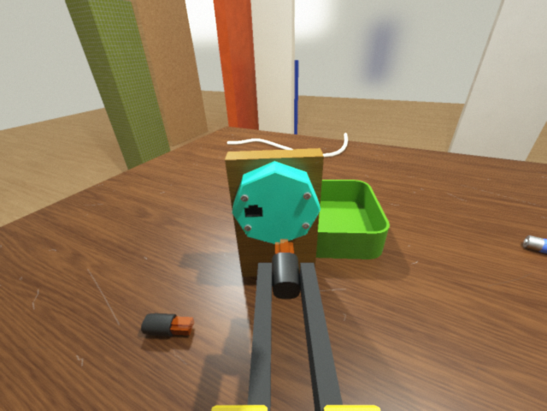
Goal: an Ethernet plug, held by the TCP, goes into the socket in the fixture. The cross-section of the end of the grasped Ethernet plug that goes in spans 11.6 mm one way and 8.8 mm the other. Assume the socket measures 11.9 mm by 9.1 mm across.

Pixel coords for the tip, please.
(283, 245)
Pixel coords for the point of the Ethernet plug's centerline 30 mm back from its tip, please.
(285, 279)
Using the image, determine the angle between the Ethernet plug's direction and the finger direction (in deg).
0°
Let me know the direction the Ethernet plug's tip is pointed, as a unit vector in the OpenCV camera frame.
[0.00, -0.48, 0.88]
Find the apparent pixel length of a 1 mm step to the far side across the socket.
1.1
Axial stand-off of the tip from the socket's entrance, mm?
33 mm
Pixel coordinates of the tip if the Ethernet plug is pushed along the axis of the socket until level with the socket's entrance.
(281, 217)
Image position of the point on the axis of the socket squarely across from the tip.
(251, 240)
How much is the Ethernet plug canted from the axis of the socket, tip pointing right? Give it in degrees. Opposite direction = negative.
+1
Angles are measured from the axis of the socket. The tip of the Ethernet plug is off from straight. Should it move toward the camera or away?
toward
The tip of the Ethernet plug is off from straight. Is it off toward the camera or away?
away
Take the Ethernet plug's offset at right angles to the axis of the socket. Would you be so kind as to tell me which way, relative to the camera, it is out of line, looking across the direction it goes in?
Away from the camera
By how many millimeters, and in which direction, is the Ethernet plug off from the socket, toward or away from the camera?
5 mm away from the camera
